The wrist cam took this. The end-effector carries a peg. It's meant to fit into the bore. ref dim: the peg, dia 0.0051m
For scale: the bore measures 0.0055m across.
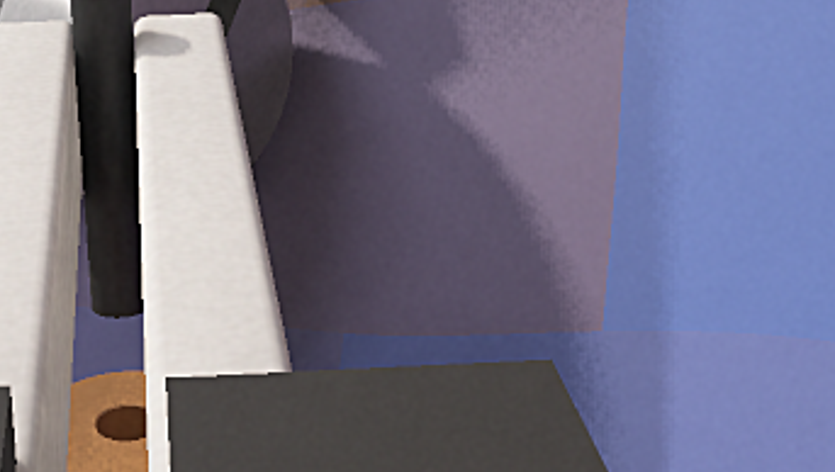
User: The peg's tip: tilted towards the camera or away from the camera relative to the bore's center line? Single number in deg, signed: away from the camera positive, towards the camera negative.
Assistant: -6
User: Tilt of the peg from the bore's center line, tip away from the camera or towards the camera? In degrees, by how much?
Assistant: Towards, 6 degrees
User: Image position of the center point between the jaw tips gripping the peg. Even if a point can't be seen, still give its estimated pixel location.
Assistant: (108, 87)
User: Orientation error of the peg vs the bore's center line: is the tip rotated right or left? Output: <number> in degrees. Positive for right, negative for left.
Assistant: 0
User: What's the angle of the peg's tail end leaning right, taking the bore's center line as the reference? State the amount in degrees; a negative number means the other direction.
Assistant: 0
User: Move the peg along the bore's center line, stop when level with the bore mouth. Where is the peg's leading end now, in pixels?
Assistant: (127, 418)
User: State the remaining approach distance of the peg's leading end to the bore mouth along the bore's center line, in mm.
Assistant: 11 mm
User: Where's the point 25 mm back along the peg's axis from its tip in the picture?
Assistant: (101, 19)
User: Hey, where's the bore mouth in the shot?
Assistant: (127, 422)
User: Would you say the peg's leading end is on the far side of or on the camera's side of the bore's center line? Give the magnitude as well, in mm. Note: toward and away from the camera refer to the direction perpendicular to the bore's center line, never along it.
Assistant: Far side, 1 mm
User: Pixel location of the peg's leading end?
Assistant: (121, 305)
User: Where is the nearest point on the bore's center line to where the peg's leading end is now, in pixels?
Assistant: (120, 309)
